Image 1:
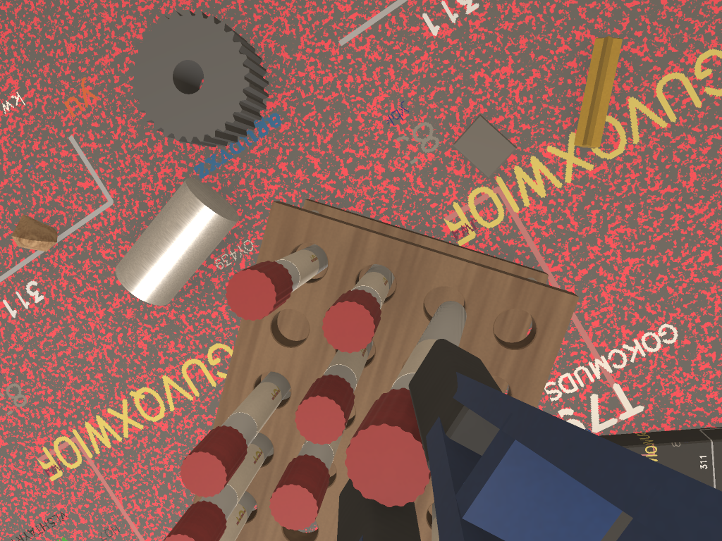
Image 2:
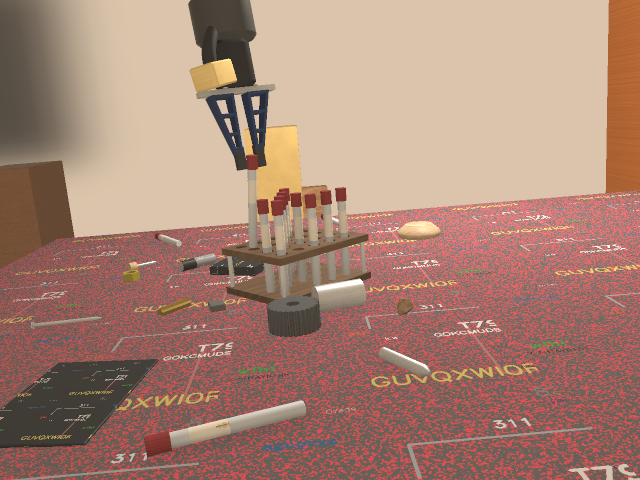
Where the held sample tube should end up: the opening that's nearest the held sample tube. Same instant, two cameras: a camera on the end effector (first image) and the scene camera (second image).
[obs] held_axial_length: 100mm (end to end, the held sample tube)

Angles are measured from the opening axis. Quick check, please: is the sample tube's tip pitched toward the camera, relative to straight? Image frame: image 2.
No

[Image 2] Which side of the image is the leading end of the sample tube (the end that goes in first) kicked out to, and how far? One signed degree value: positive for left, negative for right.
5°

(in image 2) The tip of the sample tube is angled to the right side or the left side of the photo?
It is angled to the left side.

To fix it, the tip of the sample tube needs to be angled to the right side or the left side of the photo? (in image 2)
It needs to be angled to the right side.

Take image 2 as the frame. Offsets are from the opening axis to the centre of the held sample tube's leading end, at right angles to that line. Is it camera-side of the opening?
No.

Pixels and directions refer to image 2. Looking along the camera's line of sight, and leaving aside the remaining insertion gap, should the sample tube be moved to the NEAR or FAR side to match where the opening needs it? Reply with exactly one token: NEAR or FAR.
NEAR

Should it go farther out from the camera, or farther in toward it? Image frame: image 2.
Farther in toward the camera, 3.2 mm.
